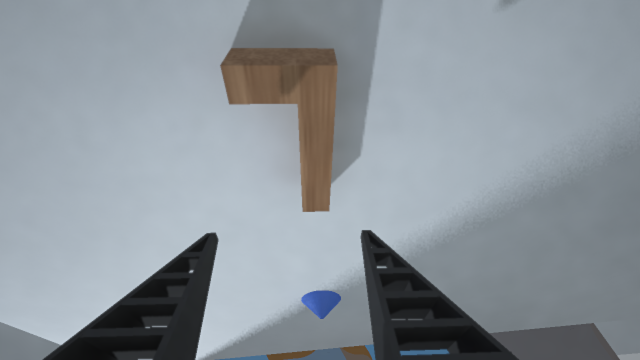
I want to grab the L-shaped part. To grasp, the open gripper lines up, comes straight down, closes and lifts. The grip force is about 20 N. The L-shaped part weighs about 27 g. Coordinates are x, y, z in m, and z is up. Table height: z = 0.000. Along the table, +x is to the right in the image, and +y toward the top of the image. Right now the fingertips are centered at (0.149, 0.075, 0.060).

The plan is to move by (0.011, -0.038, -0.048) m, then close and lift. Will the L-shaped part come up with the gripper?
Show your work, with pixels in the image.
Open fingertips: (264, 210) and (361, 208)
Their height above the table: 0.012 m
Way in: clear.
Between the pads: nothing. They close 0.006 m to the side of it.
Answer: No.

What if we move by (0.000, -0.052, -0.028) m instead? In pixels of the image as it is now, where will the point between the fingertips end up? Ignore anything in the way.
(297, 246)

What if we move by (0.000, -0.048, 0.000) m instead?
(296, 284)

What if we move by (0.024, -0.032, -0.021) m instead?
(336, 236)

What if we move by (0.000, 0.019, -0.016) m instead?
(288, 181)

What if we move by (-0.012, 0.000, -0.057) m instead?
(274, 158)

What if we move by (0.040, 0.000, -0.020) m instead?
(368, 200)

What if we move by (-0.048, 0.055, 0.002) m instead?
(123, 139)
